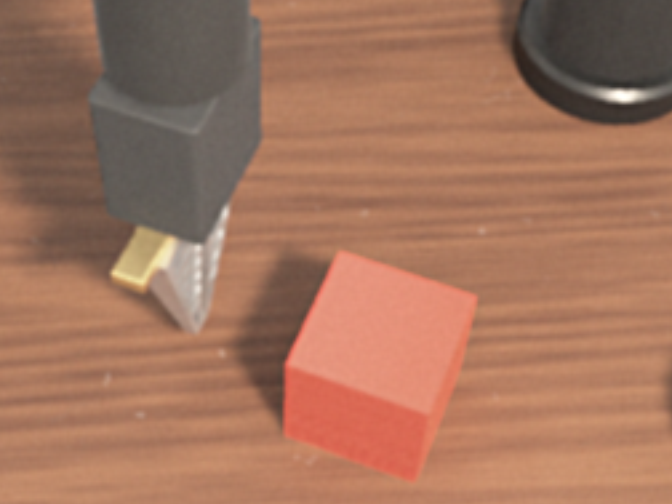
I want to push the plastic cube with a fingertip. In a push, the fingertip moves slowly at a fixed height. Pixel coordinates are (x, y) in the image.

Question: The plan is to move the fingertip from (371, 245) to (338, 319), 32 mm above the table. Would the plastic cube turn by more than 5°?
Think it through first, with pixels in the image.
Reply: In the image, it goes mostly down.
The center of mass is at (377, 368). Projected to the push's height, it's at (378, 361).
The push's line passes left of the center of mass.
Pushing down, left of the center of mass, turns it counterclockwise.
Answer: Yes.
